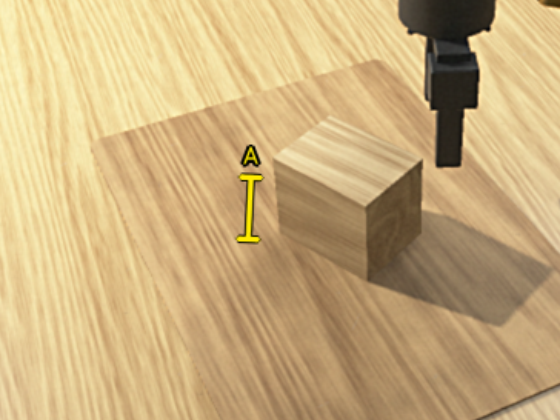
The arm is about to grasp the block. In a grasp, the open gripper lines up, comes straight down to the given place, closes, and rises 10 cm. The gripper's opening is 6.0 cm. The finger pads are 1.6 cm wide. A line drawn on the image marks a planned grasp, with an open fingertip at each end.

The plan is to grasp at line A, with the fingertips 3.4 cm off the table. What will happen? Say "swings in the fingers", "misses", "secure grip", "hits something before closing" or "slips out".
misses
